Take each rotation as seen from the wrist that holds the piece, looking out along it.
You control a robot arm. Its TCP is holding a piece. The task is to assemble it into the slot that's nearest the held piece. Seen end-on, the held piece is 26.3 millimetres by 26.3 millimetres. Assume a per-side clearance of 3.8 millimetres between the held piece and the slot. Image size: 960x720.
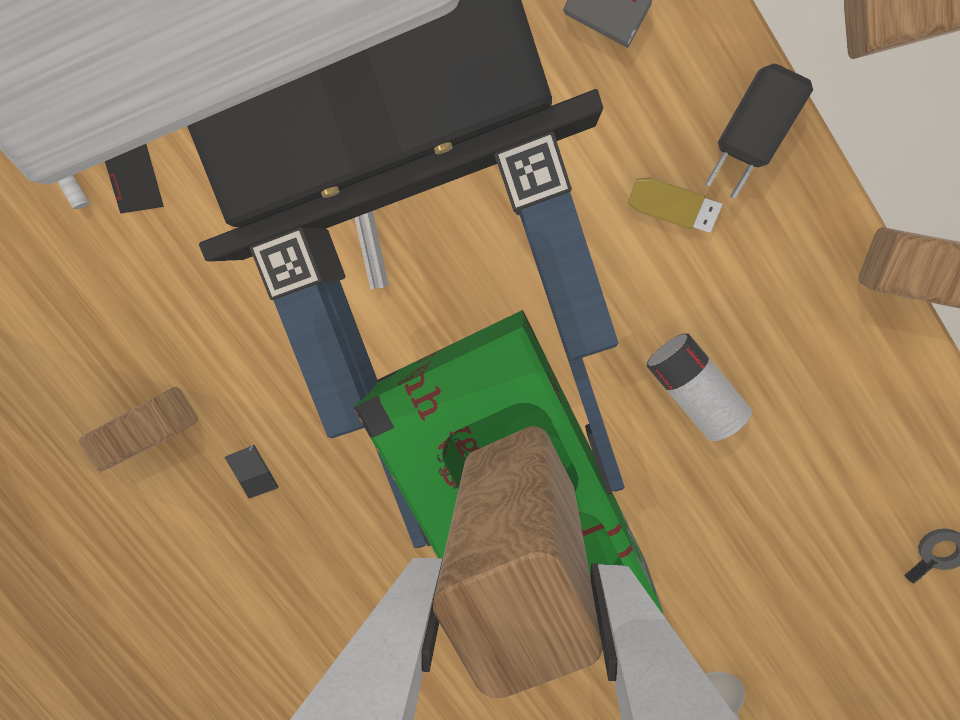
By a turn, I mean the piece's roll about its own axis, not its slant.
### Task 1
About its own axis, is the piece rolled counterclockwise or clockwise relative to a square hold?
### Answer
Counterclockwise
